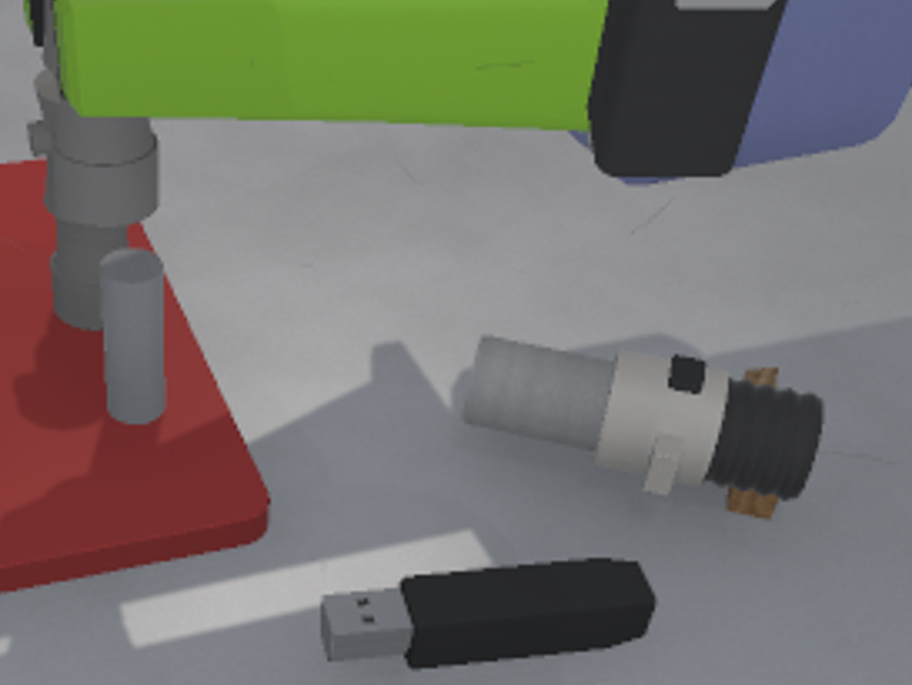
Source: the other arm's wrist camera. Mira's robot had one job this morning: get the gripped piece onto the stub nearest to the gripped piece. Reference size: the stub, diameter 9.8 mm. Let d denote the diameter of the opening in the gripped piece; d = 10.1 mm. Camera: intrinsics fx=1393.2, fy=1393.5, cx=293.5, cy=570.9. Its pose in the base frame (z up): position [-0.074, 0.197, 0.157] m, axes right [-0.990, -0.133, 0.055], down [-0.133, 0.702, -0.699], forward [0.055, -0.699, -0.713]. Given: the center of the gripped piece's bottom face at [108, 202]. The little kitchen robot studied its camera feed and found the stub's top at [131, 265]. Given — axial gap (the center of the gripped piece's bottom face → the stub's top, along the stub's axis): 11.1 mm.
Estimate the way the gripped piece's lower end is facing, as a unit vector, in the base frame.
[-0.02, 0.04, -1.00]
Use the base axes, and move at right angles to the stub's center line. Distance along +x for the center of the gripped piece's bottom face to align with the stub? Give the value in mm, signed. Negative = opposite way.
-3
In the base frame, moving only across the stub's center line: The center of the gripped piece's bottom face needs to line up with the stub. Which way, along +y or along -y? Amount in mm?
-y, 1 mm
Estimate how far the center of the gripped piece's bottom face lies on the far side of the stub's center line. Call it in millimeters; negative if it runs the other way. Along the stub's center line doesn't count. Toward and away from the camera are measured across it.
0
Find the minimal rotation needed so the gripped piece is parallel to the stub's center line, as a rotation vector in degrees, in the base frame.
[-2, -1, 0]
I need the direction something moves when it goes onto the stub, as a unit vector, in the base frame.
[0.00, 0.00, -1.00]
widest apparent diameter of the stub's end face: 63 px
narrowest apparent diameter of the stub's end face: 35 px
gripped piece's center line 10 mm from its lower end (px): [104, 140]
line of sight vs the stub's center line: 57°
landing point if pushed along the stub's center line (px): [111, 266]
